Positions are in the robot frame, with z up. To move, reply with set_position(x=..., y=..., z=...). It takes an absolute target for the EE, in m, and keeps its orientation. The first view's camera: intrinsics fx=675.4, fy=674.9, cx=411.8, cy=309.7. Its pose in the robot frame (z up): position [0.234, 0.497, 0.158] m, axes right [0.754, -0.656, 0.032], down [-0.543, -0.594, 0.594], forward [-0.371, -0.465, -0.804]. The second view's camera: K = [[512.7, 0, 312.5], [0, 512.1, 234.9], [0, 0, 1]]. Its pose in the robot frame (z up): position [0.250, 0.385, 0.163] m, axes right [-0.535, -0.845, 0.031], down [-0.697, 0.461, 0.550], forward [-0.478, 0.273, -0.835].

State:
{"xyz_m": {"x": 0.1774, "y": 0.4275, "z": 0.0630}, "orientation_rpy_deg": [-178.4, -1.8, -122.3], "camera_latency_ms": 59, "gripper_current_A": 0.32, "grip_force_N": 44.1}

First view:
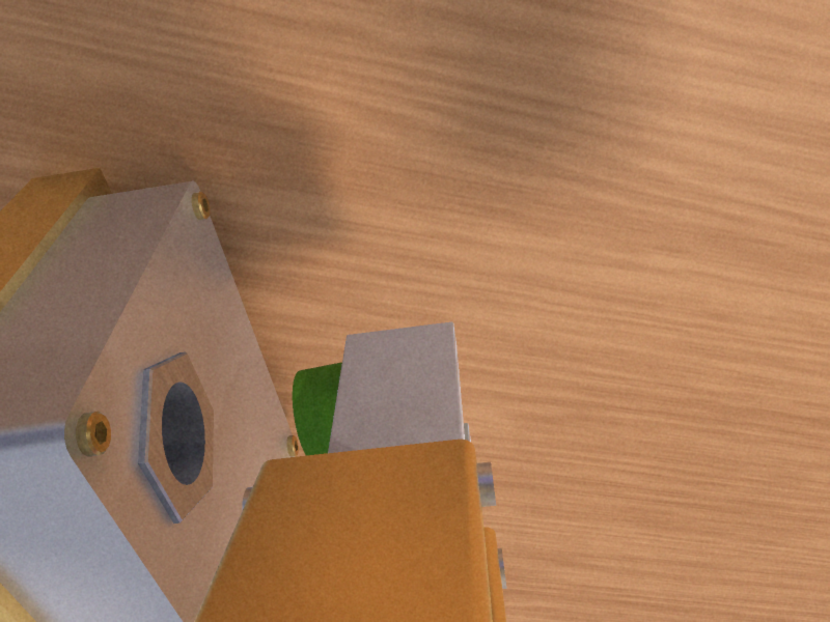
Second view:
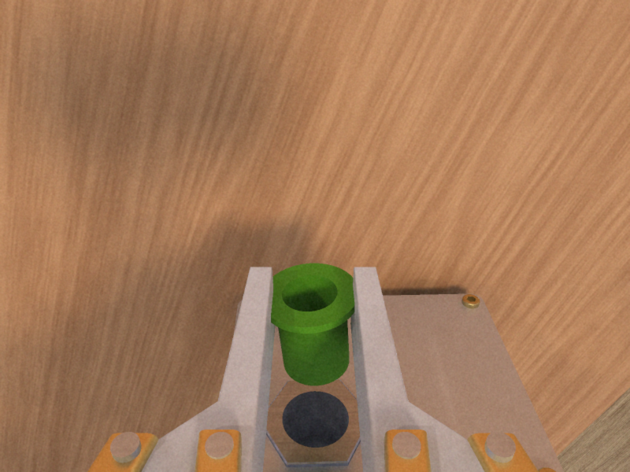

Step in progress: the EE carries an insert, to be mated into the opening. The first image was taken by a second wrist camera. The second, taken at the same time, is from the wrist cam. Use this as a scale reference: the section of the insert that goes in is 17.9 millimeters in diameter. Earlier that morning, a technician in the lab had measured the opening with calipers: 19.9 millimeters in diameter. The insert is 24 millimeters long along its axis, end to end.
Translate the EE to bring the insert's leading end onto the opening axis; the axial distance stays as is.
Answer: set_position(x=0.1775, y=0.4277, z=0.0633)

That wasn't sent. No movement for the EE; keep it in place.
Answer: set_position(x=0.1774, y=0.4275, z=0.0630)
